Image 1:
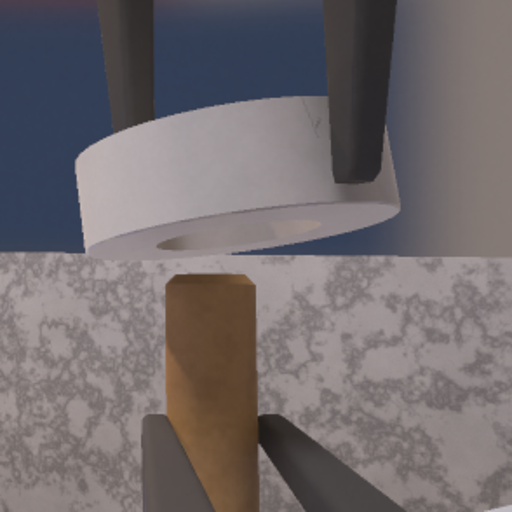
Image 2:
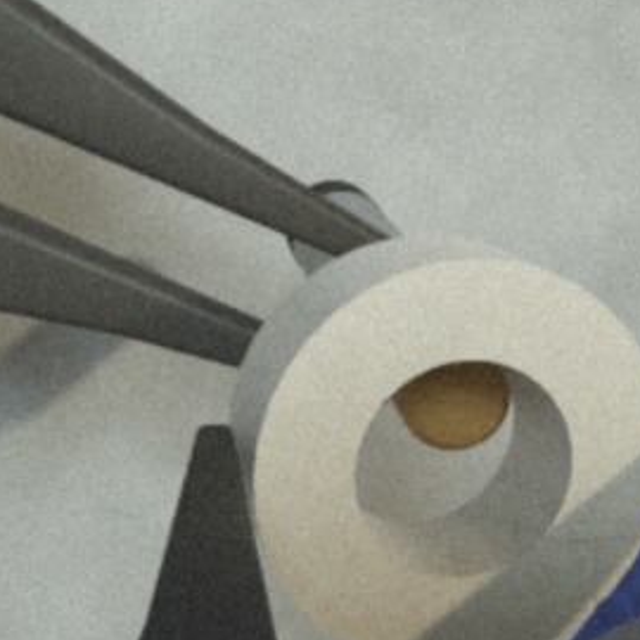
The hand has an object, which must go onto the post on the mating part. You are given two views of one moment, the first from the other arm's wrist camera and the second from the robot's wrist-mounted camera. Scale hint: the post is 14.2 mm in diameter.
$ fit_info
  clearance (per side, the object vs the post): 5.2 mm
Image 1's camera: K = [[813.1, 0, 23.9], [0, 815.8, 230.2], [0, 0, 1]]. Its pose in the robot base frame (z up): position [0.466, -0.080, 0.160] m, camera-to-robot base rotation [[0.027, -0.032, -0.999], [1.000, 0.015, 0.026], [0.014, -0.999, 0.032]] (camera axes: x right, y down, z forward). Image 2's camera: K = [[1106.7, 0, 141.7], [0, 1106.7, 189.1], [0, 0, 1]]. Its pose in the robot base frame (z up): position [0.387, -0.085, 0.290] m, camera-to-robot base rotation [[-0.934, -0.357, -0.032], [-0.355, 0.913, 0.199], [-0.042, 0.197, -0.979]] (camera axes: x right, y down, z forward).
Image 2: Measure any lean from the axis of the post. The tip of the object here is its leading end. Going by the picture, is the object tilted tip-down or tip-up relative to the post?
tip-down

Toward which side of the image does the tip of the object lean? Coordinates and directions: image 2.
Left

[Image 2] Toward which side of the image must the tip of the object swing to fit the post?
Right
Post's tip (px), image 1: (209,274)
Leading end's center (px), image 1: (236,236)
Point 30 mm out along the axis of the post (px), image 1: (207,90)
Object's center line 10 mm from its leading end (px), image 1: (227,173)
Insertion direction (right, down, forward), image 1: [-0.01, 1.00, -0.08]
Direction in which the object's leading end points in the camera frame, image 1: [0.11, 0.98, -0.16]
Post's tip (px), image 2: (459,404)
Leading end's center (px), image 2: (416,424)
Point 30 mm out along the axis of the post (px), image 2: (545,524)
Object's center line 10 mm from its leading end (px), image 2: (449,455)
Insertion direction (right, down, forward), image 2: [-0.01, -0.21, 0.98]
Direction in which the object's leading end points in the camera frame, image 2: [-0.12, -0.14, 0.98]
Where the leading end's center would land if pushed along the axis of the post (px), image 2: (405,405)
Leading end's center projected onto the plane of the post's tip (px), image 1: (237,273)
